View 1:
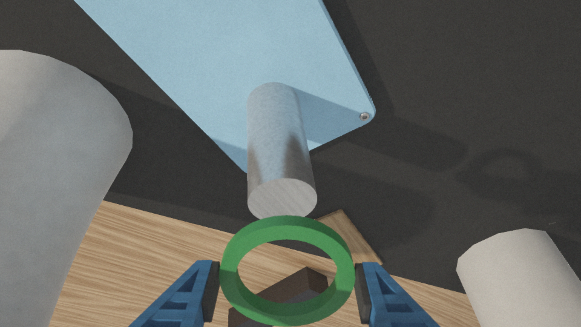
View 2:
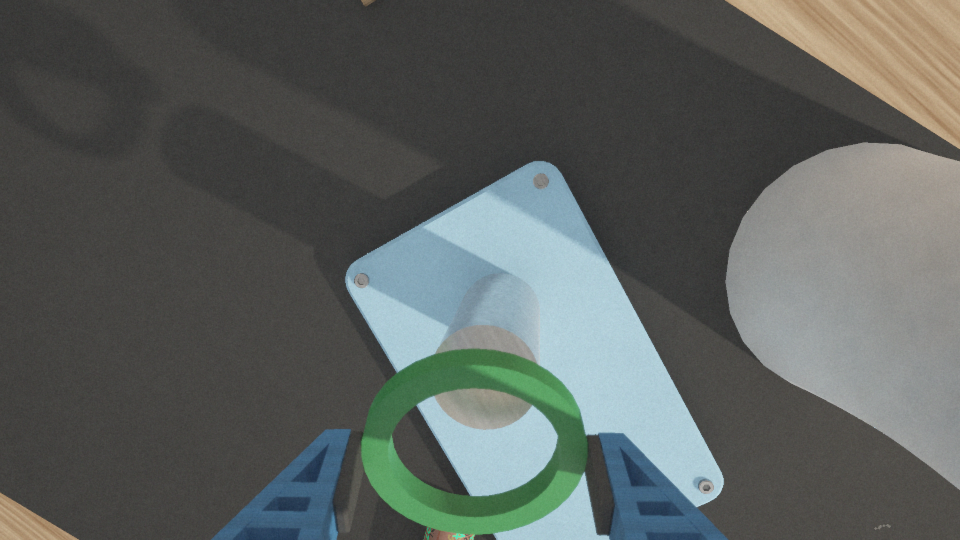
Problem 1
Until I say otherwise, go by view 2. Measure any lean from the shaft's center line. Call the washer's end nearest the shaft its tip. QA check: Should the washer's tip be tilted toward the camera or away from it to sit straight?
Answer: The tip should be tilted 15° away from the camera.
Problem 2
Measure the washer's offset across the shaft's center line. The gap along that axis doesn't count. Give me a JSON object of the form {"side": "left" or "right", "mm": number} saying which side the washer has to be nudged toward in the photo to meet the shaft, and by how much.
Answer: {"side": "left", "mm": 1}
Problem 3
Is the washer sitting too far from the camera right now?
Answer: Yes
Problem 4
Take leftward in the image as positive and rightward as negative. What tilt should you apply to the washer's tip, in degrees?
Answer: -9°
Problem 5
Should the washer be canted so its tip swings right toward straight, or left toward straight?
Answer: Right
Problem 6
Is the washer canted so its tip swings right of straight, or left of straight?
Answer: Left
